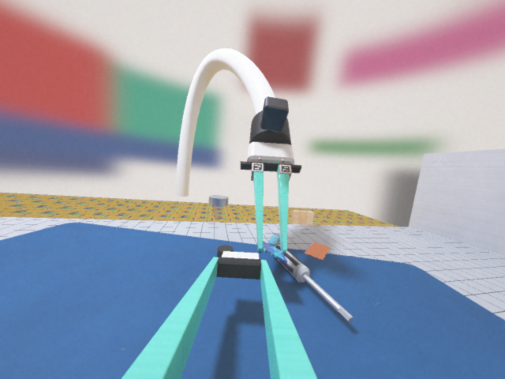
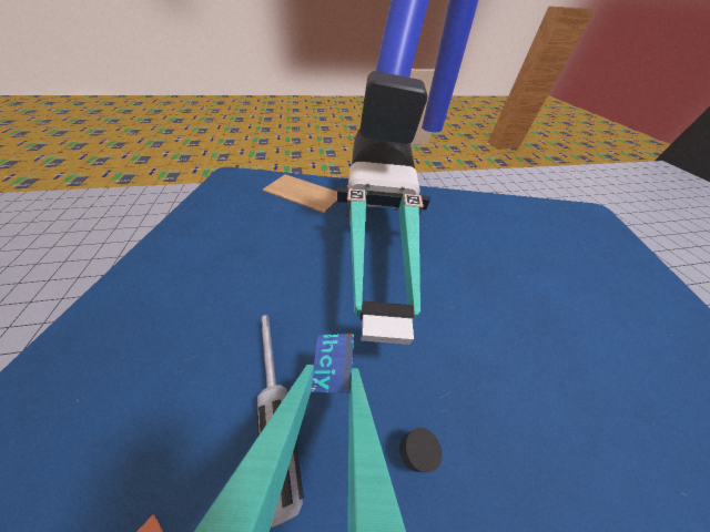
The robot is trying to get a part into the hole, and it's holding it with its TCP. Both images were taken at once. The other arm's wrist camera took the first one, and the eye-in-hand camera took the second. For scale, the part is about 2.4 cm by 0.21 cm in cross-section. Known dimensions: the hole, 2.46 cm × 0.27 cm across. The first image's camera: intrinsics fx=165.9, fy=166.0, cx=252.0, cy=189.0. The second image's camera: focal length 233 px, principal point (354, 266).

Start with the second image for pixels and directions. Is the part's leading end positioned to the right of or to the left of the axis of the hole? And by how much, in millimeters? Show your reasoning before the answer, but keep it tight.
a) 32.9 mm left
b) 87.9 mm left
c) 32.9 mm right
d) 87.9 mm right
Leading end at (335, 334), hole at (386, 339)
Gap along the axis ≈ 0.5 mm
Pushed straight in, it lands at (335, 334)
Its miss has a component of 51.6 px to the left
Scale that way ≈ 1.57 px/mm
Offset = 51.6 / 1.57 = 32.9 mm
Answer: a
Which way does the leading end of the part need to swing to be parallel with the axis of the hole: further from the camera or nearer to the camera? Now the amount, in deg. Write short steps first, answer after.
If it were straight, the part would be seen about 70° from end-on
It's seen about 75° from end-on
Its rear end leans 75 - 70 = 5° further from the camera, so its leading end points nearer to the camera
Answer: 5° further
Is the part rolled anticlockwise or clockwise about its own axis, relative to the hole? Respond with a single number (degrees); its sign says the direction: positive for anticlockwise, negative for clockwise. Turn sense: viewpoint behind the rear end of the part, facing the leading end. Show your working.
Across its leading end, its midline runs from (318, 335) to (353, 333)
Matched to the hole, that would run from (316, 333) to (354, 336)
So it's rolled about 25° anticlockwise
Answer: 25
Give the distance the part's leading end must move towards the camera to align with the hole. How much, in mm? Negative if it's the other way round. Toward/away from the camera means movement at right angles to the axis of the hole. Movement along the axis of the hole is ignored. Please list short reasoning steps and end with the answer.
The second image: leading end at (335, 334), hole at (386, 339)
The first image: leading end at (276, 256), hole at (240, 257)
Let g be the gap along the axis, d the offset away from the second image's camera, and s the offset to the right in the second image
s ≈ -32.9 mm
In the second image it looks -2.5 mm out along the axis: 0.95 g + 0.32 d + 0.04 s = -2.5
In the first image it looks 5.1 mm out along the axis: 0.41 g - 0.91 d + 0.01 s = 5.1
Solving: g = 0.7 mm, d = -5.7 mm
Answer: -5.7
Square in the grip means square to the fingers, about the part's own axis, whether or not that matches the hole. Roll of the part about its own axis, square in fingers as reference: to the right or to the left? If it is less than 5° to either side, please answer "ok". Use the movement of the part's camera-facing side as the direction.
left
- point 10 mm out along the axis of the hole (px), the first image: (241, 253)
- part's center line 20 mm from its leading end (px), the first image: (272, 249)
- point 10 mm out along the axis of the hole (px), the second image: (387, 355)
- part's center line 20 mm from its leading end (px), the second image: (332, 369)
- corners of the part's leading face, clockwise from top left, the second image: (317, 335), (352, 333), (353, 334), (319, 336)
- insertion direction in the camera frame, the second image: [0.06, -0.80, 0.59]
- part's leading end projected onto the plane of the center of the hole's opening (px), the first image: (276, 256)
